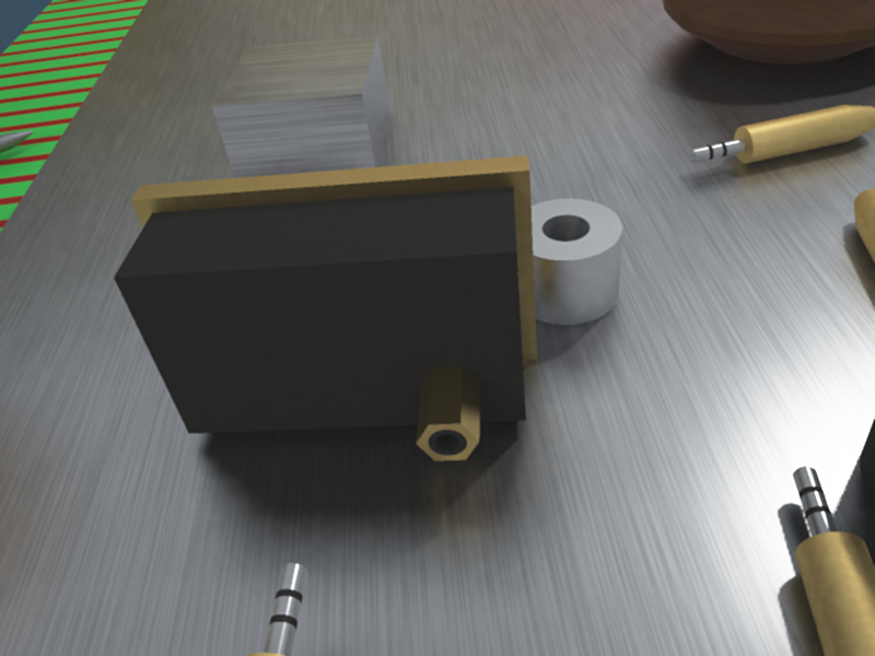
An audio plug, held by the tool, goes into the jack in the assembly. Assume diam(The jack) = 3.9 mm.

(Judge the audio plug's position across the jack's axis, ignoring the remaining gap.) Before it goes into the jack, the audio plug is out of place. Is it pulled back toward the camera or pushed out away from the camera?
Pushed out
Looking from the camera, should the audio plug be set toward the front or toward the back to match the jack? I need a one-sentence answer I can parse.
It should be set toward the front.
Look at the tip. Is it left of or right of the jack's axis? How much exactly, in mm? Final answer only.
left, 19.6 mm
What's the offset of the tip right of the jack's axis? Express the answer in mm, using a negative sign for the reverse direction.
-19.6
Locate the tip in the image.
(295, 567)
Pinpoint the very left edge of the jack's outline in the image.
(435, 441)
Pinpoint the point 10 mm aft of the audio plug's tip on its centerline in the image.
(280, 638)
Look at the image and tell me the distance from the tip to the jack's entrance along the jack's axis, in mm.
22.4 mm
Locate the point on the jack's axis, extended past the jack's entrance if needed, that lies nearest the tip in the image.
(441, 570)
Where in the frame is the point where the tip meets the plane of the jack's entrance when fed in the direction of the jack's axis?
(321, 440)
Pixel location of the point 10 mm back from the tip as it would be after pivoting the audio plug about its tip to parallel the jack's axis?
(280, 637)
